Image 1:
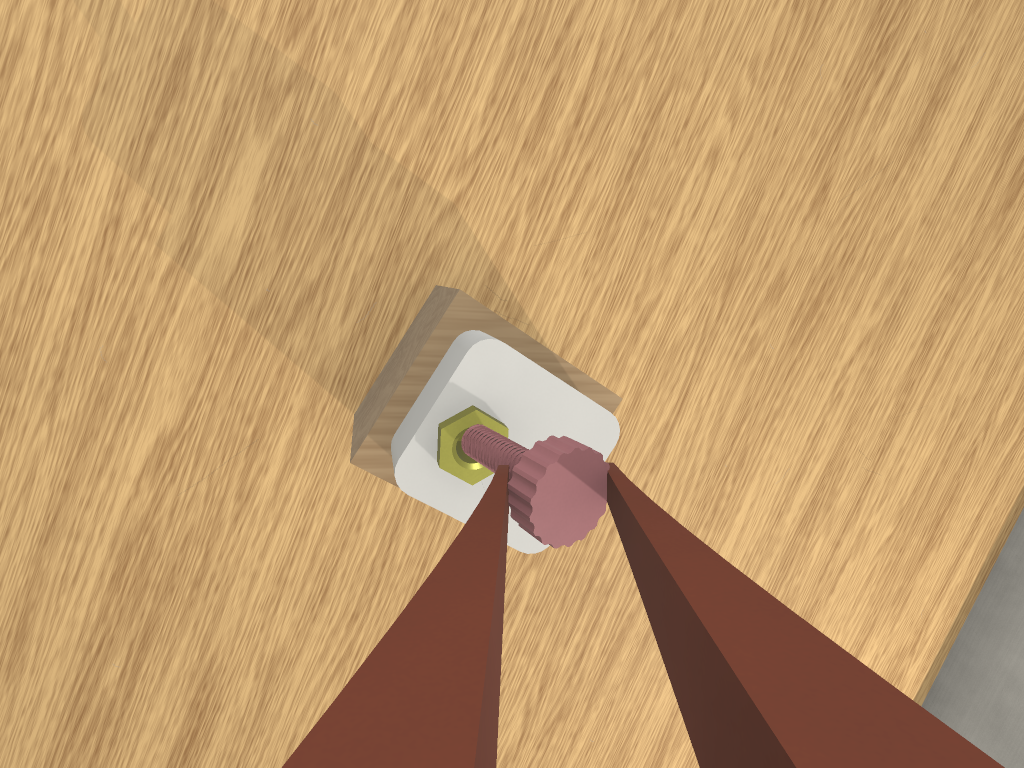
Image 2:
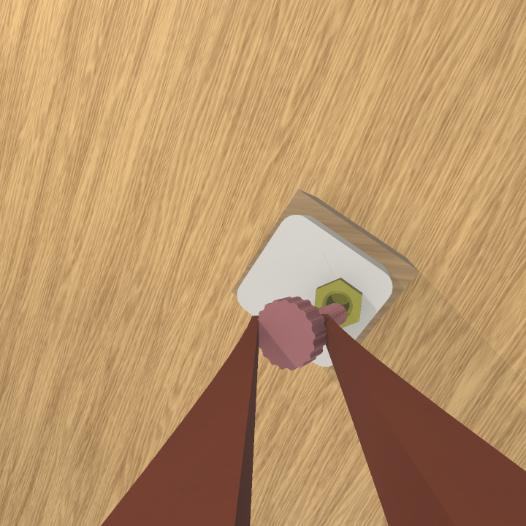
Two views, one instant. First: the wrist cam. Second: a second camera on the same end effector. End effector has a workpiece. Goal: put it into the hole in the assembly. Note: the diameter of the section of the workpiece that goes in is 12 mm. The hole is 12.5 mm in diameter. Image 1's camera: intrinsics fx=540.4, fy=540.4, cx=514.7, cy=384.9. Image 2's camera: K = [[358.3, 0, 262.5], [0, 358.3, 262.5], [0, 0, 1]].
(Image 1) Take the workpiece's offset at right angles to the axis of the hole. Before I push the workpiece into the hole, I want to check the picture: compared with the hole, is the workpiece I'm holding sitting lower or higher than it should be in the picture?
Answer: higher
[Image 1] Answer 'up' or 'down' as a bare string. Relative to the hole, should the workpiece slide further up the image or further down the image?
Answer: down
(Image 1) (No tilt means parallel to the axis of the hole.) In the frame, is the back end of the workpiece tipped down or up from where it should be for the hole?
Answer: down
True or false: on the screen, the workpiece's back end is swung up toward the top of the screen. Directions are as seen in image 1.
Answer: False
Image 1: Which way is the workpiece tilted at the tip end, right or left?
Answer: Left
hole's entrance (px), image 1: [474, 448]
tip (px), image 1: [475, 440]
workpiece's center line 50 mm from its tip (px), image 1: [567, 495]
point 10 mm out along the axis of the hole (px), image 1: [480, 457]
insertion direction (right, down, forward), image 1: [-0.26, -0.20, 0.95]
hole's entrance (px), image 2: [337, 305]
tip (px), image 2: [336, 313]
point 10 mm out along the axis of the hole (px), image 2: [335, 309]
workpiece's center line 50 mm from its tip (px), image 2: [286, 333]
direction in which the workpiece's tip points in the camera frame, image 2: [0.58, -0.05, 0.81]
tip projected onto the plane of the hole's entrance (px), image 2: [337, 312]
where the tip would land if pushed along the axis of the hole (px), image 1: [473, 437]
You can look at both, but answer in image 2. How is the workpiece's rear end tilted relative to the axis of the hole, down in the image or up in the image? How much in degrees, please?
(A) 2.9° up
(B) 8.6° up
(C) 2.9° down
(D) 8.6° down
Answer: A
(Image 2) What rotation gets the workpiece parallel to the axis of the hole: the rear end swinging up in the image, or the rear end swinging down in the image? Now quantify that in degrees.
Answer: down, 2.9°
